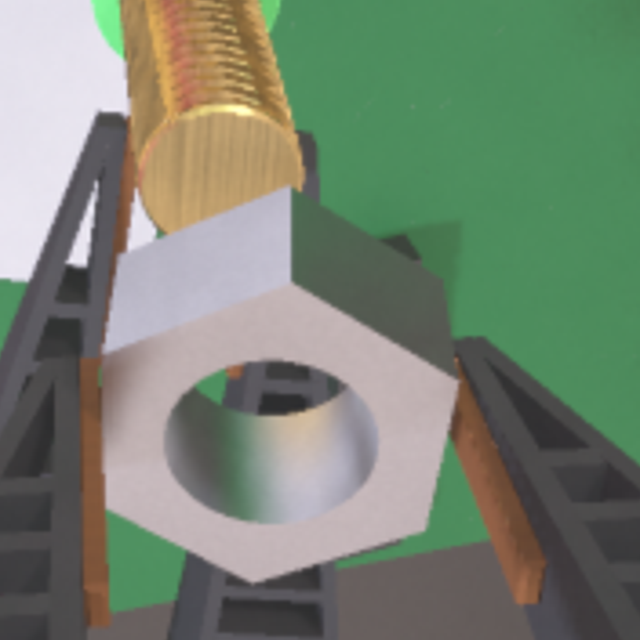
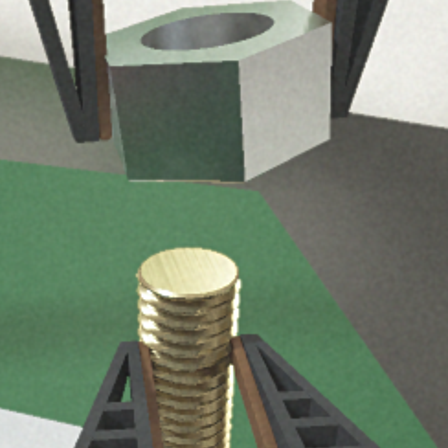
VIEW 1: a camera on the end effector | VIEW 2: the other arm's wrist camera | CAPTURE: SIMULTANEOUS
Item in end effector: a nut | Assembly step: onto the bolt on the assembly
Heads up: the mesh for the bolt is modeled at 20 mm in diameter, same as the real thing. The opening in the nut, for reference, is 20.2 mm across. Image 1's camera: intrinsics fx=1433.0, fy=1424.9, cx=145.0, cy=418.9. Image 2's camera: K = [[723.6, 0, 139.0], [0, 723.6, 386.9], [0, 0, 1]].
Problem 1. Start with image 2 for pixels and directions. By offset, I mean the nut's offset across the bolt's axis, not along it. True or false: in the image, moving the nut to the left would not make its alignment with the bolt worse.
True

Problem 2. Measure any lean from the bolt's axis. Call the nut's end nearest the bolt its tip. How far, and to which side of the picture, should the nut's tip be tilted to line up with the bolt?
7° to the left

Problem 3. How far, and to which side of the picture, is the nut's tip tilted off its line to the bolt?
7° to the right

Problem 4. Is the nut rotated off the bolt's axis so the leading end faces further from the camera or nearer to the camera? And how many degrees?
2° further

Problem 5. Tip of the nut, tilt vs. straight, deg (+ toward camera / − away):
-2°

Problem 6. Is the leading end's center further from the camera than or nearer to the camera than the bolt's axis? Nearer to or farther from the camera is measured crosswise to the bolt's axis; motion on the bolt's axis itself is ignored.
Nearer

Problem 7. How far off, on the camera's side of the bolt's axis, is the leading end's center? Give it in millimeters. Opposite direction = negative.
3.0
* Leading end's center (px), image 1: (271, 340)
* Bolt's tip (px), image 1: (220, 183)
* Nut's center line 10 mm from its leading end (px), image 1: (270, 400)
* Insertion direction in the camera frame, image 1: [-0.05, -0.63, 0.77]
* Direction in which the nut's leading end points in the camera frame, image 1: [0.07, -0.63, 0.77]
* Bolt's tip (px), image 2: (188, 269)
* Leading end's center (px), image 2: (215, 141)
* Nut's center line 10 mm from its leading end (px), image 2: (210, 78)
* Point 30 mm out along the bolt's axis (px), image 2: (191, 107)
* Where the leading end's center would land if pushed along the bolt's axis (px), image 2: (209, 278)
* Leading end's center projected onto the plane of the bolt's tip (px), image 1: (245, 212)

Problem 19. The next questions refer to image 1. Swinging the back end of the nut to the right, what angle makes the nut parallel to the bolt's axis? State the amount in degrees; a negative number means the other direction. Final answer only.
7

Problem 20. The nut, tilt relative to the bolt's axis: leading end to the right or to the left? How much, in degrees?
7° right
